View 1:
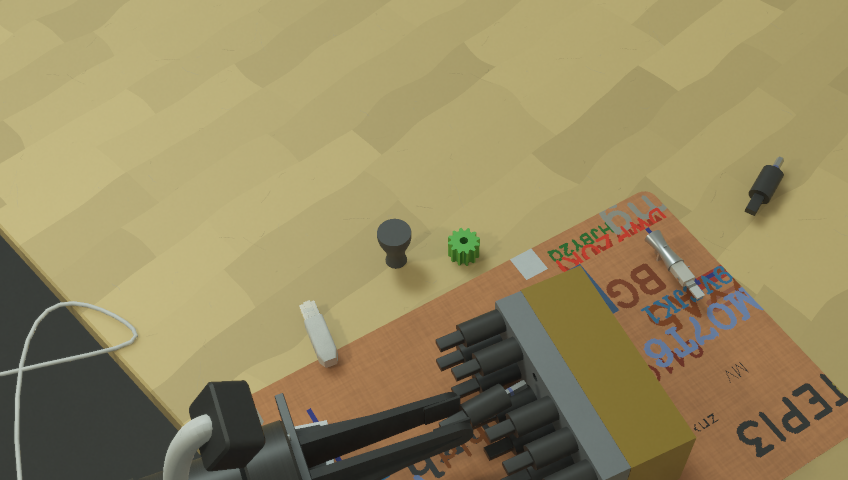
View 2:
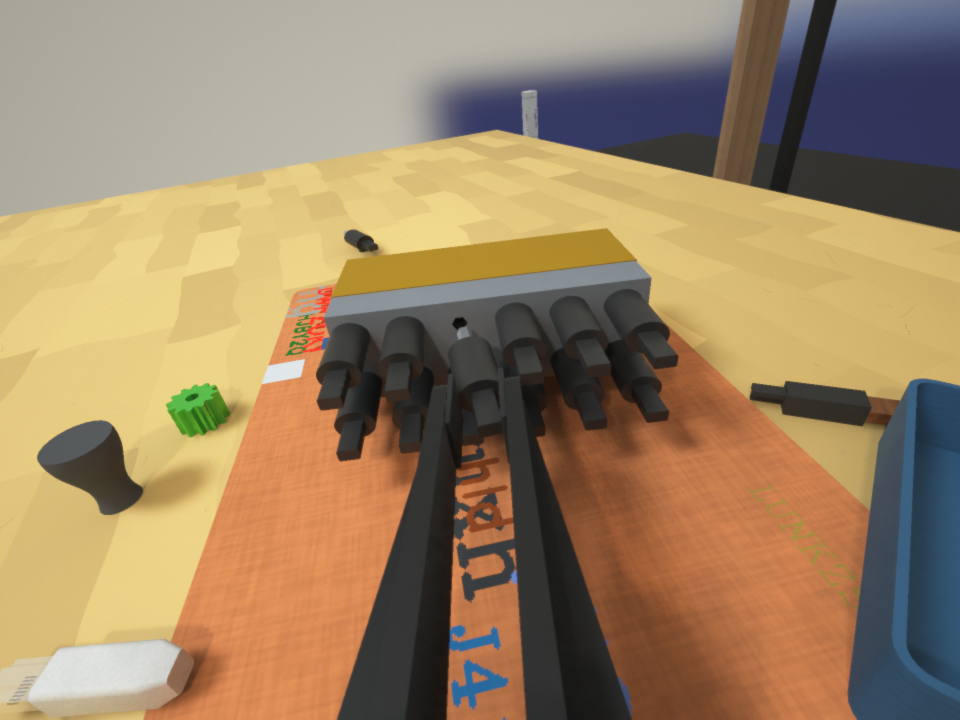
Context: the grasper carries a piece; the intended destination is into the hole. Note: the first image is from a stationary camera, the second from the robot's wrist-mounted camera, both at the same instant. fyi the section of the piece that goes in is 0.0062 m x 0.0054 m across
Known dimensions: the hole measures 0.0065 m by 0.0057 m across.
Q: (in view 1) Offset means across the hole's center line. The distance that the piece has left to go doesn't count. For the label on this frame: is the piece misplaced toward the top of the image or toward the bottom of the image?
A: Bottom
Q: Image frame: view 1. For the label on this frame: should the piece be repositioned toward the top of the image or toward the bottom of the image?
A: Top
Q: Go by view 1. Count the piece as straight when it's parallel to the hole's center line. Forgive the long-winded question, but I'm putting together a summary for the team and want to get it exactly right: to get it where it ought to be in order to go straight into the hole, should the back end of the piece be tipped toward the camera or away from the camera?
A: Away
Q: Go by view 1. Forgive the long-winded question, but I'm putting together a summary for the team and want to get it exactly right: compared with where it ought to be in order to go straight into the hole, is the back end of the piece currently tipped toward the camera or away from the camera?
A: Toward
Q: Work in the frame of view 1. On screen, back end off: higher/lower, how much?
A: Lower, 5°
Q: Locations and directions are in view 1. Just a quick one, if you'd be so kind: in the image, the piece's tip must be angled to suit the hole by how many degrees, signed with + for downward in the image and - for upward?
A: +5°
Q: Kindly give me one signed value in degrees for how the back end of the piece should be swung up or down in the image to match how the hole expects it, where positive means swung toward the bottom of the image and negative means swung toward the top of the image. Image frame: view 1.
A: -5°
